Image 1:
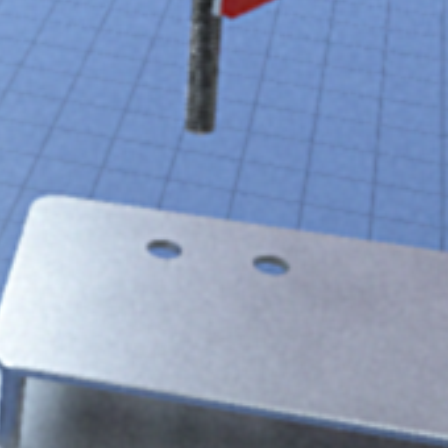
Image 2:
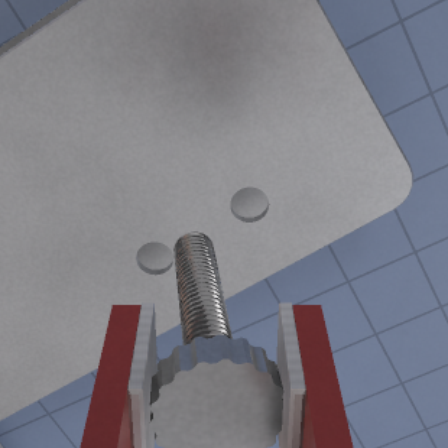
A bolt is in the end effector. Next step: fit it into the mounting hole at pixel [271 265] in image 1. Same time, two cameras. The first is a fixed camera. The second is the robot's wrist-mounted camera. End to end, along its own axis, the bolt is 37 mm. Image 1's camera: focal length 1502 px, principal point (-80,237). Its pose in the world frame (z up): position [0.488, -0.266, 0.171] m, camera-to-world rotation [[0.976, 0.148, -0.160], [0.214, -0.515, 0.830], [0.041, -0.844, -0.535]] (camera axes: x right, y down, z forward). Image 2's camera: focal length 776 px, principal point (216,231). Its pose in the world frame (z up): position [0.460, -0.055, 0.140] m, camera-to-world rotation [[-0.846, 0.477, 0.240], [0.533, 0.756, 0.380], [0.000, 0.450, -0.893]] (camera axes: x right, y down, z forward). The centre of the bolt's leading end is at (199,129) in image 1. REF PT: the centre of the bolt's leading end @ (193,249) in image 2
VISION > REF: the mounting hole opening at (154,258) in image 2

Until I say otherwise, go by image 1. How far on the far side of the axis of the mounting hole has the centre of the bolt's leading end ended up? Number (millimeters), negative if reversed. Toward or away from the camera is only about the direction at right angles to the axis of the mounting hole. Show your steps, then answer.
Image 1: tip at (199,129), mounting hole at (271,265)
Image 2: tip at (193,249), mounting hole at (154,258)
Let g be the gap along the axis, d the offset away from image 1's camera, and s the offset to the right in image 1
s ≈ -18.1 mm
In image 1 it looks 22.4 mm out along the axis: 0.85 g + 0.53 d + 0.02 s = 22.4
In image 2 it looks 5.4 mm across the axis (right is positive): 0.63 d - 0.78 s = 5.4
Solving: g = 35.4 mm, d = -13.8 mm
So: -13.8

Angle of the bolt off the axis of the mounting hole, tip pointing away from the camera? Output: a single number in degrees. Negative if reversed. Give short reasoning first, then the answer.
If it were straight, the bolt would be seen about 63° from end-on
It's seen about 66° from end-on
Its rear end leans 66 - 63 = 3° away from the camera, so its tip points towards the camera
So: -3

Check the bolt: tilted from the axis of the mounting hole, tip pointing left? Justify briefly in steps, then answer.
Tip at (199,129)
20 mm back along its center line: (206,28)
If it were straight, that would be at (215,31)
The difference has a component of 9.6 px left
At about 5.62 px/mm, that's 9.6 / 5.62 = 1.7 mm
Its rear end leans asin(1.7 / 20) = 5° that way, so its tip points right
So: no

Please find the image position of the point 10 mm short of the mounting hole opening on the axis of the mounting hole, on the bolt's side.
(279,223)

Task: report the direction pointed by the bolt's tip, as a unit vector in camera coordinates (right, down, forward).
[0.03, 0.88, 0.48]

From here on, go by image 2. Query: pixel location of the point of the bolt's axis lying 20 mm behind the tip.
(205,325)

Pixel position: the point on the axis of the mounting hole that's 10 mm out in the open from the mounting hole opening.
(151,284)

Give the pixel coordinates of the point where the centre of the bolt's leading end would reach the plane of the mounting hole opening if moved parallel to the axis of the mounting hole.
(198,159)

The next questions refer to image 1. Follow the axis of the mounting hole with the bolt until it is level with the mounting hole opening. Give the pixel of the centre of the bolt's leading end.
(174,285)

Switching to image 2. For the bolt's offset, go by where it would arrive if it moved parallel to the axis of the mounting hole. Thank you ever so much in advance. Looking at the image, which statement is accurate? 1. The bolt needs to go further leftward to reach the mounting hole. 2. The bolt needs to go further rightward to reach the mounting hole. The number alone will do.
1
